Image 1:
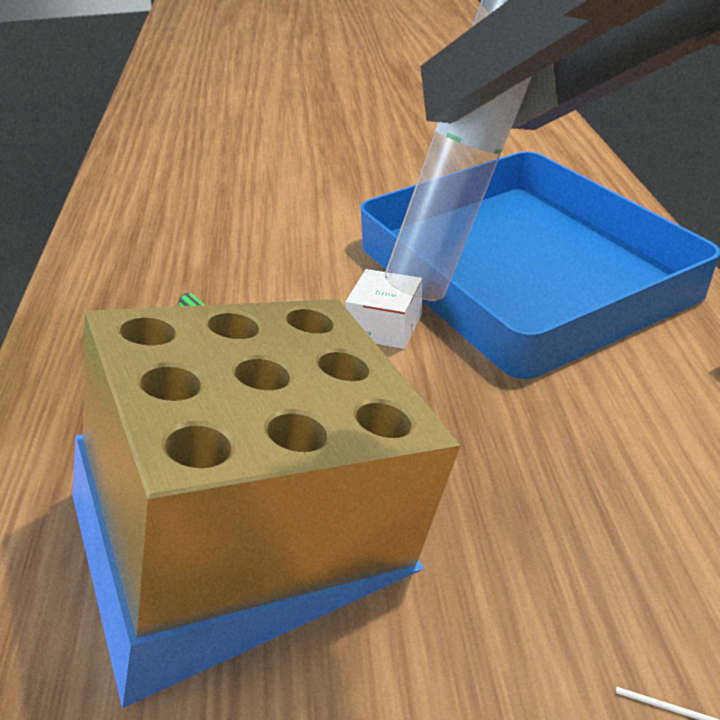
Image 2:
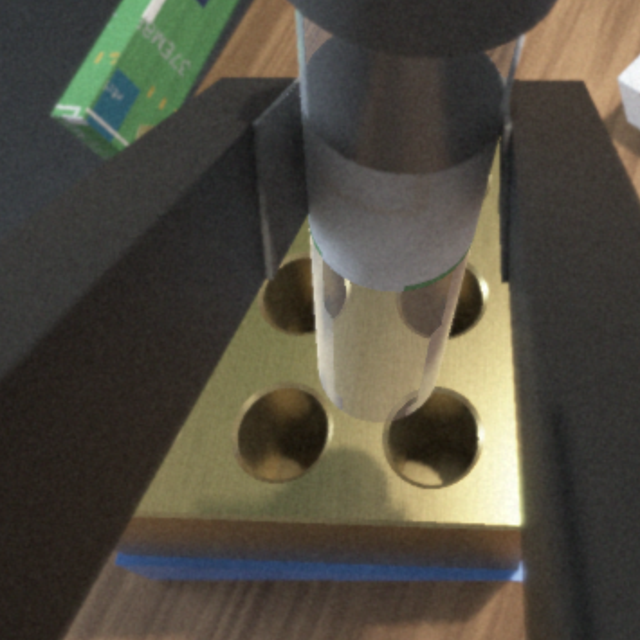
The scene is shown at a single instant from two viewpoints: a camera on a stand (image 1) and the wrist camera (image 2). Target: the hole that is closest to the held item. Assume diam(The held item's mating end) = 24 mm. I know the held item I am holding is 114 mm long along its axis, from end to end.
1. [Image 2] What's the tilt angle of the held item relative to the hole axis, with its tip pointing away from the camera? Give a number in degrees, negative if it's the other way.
0

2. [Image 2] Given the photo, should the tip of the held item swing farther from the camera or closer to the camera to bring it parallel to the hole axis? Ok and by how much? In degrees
0°

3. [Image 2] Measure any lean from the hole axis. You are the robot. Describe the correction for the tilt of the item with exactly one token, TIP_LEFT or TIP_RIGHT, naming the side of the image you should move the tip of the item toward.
TIP_RIGHT

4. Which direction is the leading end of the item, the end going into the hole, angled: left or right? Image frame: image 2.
left

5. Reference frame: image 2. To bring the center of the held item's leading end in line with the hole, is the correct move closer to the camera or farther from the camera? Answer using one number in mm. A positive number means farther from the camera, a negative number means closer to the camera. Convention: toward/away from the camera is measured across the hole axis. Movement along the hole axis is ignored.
1.7

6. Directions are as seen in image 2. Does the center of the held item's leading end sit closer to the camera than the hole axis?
yes
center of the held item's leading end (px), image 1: (413, 287)
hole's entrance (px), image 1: (384, 417)
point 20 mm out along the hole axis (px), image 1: (395, 380)
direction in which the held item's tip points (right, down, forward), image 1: [-0.30, 0.85, 0.42]
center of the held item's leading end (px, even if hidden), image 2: (379, 364)
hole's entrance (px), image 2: (433, 436)
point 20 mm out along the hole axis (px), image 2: (429, 414)
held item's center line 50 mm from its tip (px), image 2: (391, 239)
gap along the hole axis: 67.5 mm
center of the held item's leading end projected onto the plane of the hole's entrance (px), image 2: (405, 450)
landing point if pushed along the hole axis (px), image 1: (374, 425)
